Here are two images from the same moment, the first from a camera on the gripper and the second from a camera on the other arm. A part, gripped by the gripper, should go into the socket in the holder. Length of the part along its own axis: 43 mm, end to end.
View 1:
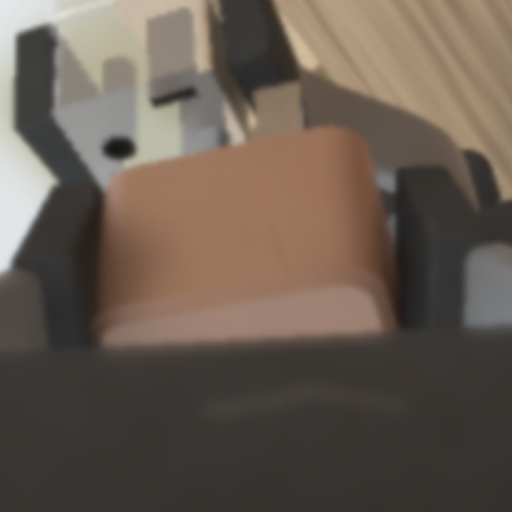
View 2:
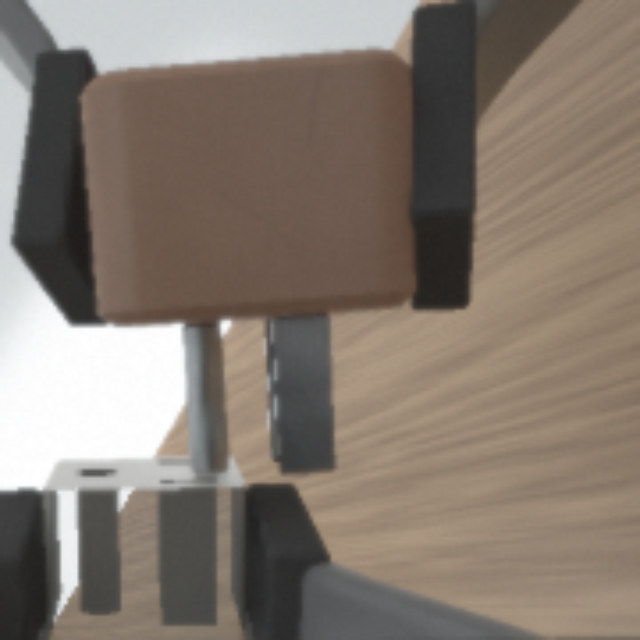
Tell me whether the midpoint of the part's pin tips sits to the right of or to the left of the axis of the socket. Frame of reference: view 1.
Right

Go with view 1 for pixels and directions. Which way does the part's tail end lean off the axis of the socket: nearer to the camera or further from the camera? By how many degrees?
Nearer, 2 deg

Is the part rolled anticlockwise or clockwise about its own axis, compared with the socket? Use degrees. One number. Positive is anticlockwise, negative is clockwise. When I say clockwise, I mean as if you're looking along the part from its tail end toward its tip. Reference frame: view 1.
-3
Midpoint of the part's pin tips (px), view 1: (254, 128)
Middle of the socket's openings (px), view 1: (157, 137)
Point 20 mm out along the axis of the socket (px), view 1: (160, 243)
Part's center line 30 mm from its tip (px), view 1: (257, 289)
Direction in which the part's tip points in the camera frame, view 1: [-0.03, -0.75, 0.66]
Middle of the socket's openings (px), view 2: (144, 471)
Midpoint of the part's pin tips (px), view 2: (258, 469)
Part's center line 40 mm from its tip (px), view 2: (240, 116)
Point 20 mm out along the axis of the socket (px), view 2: (141, 305)
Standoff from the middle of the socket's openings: 1 mm
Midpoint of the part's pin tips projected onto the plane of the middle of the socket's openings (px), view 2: (258, 474)
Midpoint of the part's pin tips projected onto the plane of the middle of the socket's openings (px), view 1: (254, 125)
